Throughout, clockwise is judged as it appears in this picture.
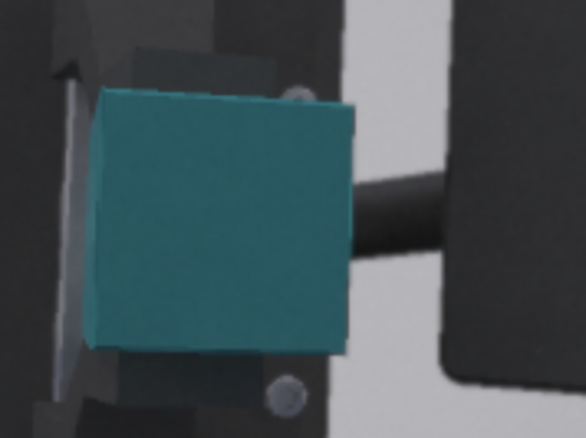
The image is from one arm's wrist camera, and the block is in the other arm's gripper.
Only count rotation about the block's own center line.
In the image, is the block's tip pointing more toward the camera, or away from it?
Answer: Toward

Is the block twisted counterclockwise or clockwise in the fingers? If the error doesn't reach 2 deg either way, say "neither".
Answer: neither
